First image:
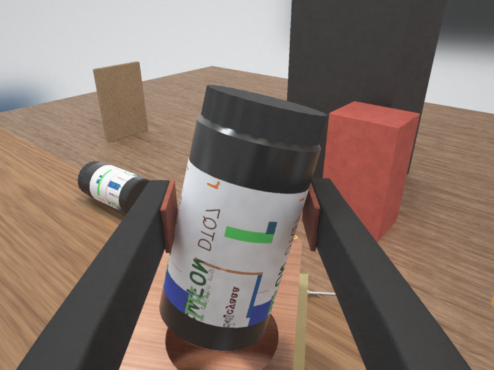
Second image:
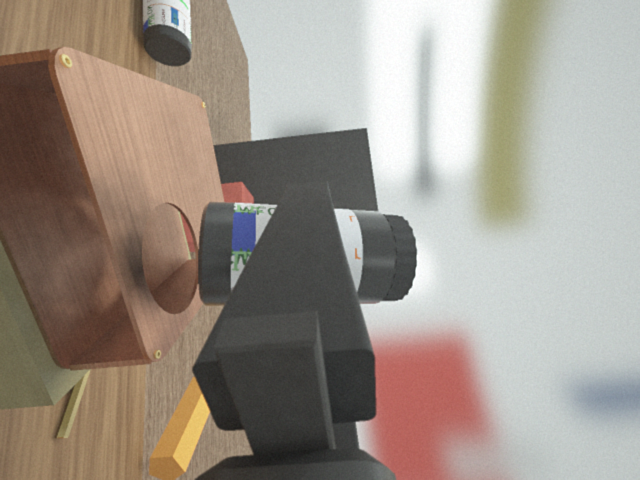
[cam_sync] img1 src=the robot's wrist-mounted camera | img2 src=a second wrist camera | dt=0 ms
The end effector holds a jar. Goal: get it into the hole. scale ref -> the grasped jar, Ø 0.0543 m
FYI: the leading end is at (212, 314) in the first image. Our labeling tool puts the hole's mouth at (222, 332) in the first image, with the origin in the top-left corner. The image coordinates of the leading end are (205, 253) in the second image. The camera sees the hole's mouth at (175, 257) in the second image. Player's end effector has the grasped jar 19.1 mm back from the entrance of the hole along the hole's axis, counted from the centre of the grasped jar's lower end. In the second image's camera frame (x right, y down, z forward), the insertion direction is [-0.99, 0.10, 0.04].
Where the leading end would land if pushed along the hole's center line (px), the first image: (214, 340)
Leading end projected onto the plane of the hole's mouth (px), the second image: (169, 256)
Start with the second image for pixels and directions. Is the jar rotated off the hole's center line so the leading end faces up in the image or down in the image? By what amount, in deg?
Up, 7.4°
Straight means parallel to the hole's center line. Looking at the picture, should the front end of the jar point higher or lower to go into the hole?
lower
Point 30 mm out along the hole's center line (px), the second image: (229, 252)
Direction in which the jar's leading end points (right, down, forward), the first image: [-0.23, 0.93, 0.30]
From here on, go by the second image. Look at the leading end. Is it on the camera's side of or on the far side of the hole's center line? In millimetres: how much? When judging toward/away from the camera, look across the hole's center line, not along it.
Camera's side, 6.3 mm
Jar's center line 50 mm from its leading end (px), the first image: (235, 225)
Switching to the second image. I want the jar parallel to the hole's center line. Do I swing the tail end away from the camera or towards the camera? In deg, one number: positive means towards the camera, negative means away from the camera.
15.8
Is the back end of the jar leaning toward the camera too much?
No
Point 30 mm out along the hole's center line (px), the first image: (220, 290)
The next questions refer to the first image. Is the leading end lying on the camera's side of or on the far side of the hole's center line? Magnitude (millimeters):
Camera's side, 4.7 mm
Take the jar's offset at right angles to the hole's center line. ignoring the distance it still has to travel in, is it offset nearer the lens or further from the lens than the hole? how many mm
nearer the lens, 4.7 mm
